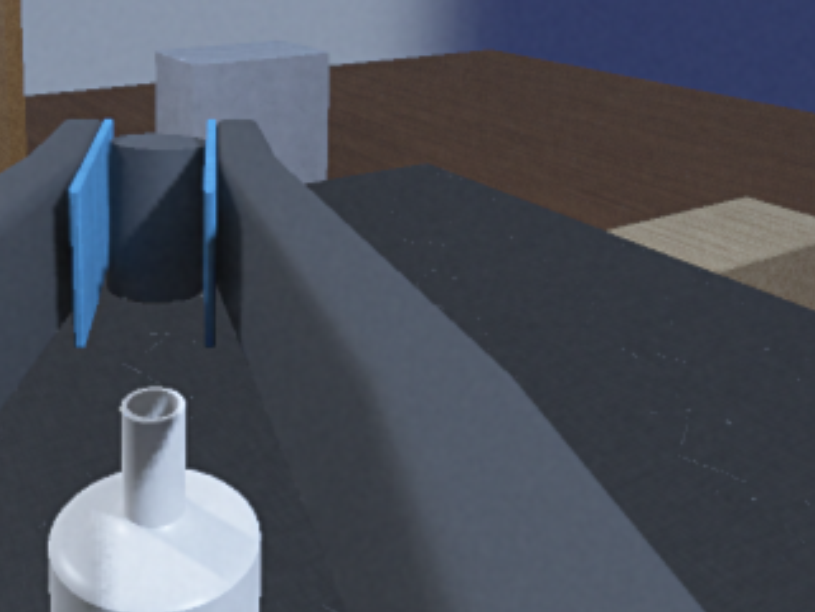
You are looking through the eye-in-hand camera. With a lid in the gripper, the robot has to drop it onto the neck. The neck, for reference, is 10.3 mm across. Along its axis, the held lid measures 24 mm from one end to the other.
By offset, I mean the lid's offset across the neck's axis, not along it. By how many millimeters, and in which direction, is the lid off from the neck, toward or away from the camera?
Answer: 3.6 mm away from the camera

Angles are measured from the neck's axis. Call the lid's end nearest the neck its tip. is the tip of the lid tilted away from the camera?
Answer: no

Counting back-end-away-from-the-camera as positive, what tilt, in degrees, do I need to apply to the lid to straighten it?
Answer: -6 degrees

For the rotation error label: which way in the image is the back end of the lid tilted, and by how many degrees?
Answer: Right, 2°

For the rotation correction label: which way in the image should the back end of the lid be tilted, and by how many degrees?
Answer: Left, 2°

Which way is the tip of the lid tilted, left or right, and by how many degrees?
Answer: Left, 2 degrees
